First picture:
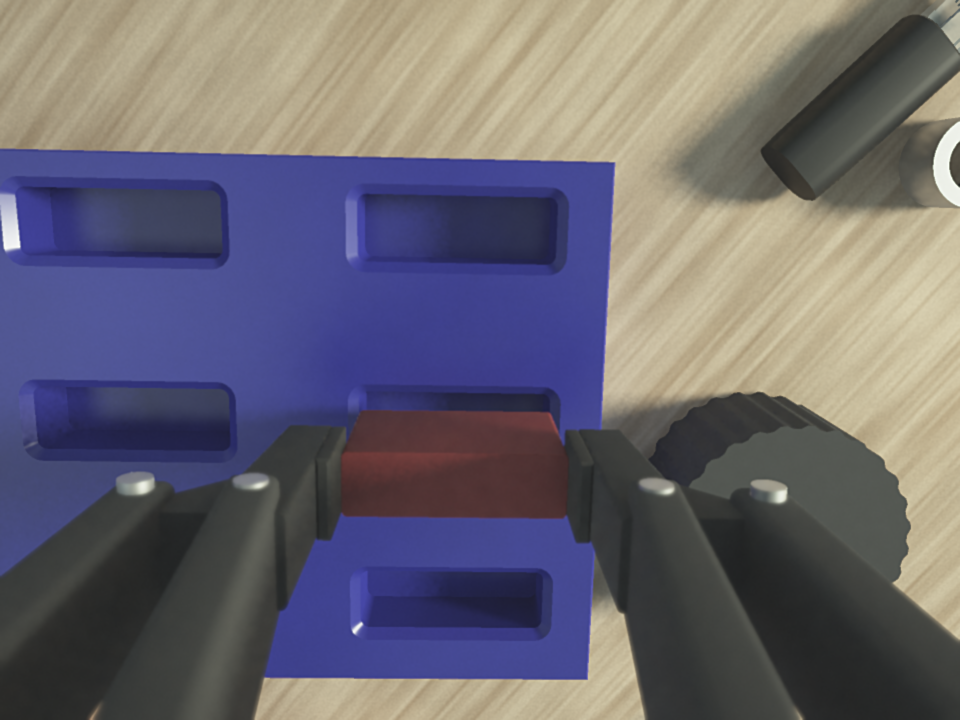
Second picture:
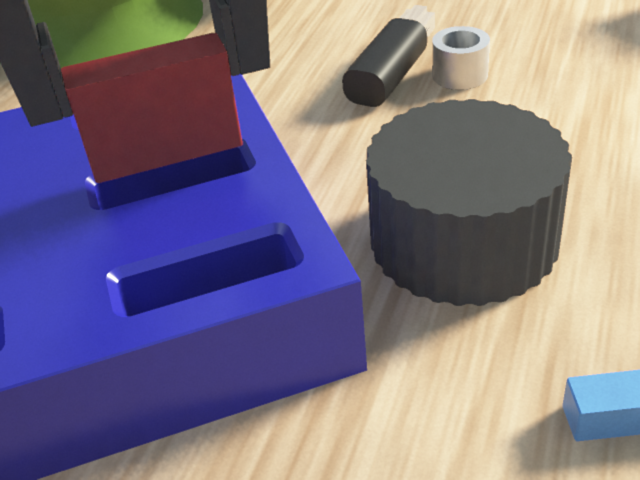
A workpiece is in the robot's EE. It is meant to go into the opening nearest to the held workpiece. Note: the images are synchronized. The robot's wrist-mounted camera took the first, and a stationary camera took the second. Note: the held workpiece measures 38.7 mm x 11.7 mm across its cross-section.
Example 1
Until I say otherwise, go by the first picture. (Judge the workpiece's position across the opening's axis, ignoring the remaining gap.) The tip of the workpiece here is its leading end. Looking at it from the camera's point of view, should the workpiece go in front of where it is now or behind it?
front

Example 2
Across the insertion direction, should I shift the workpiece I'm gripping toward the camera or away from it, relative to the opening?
I should shift it toward the camera.
